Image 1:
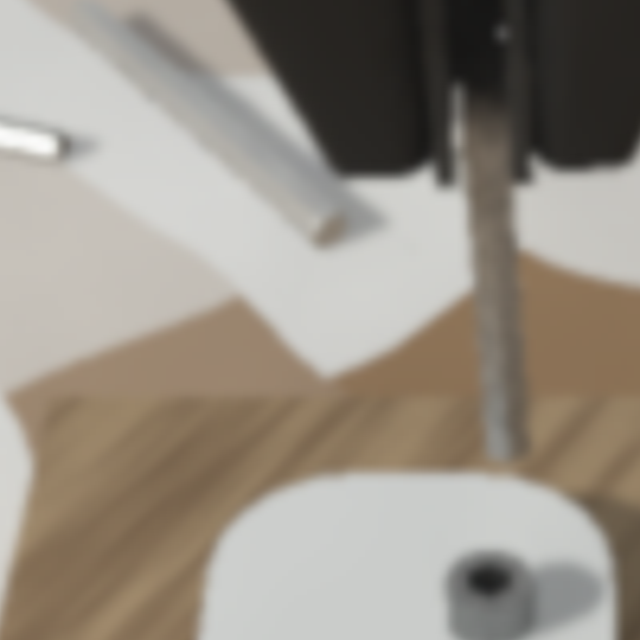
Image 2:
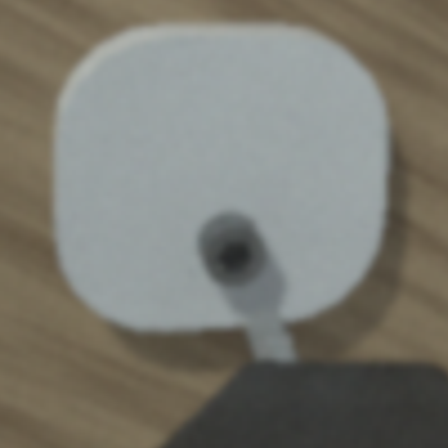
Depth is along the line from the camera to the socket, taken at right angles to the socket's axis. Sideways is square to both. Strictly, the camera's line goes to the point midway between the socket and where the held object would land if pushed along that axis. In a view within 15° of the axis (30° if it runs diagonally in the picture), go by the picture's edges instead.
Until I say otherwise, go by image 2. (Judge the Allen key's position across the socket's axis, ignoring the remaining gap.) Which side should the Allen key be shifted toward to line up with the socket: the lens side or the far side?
the lens side
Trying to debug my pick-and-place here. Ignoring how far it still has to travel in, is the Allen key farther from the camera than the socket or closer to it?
Farther
